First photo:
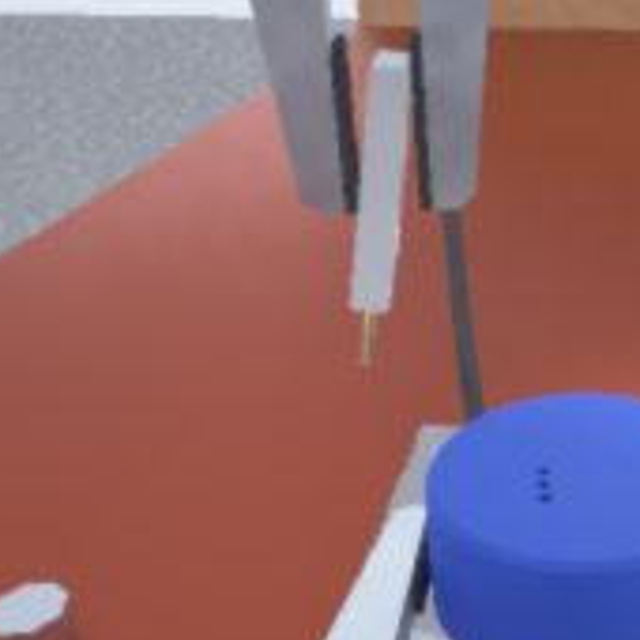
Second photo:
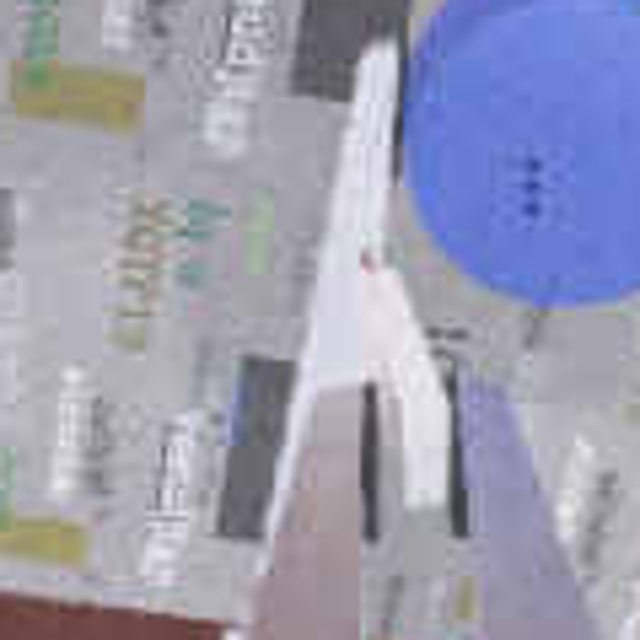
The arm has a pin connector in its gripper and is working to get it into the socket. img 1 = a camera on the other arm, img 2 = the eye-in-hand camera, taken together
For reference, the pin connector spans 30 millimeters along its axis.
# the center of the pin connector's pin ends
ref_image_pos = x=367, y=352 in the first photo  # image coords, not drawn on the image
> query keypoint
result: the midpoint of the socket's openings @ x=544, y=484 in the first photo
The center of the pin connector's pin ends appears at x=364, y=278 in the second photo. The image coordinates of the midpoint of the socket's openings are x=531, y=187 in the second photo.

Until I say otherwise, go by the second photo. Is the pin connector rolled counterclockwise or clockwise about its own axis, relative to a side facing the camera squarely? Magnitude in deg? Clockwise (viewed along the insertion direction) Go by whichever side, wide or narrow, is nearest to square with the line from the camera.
Clockwise, 16°
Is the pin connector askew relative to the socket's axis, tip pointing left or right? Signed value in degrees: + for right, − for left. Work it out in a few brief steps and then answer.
Tip at x=364, y=278
20 mm back along its center line: x=404, y=392
If it were straight, that would be at x=364, y=397
The difference has a component of 40.5 px right
At about 12.14 px/mm, that's 40.5 / 12.14 = 3.3 mm
Its rear end leans asin(3.3 / 20) = 9° that way, so its tip points left
Answer: -9
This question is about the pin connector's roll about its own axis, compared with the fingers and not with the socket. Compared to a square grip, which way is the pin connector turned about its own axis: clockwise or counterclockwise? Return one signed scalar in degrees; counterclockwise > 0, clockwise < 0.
-2
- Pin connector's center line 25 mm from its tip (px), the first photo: x=389, y=108
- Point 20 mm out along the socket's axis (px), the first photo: x=539, y=316
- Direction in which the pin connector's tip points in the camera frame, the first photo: [-0.14, 0.93, 0.35]
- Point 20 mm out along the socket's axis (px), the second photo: x=553, y=280
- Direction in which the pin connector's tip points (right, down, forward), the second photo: [-0.17, -0.32, 0.93]
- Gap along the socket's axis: 17.4 mm
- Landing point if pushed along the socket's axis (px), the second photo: x=365, y=198
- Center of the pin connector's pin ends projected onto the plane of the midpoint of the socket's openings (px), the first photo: x=381, y=498
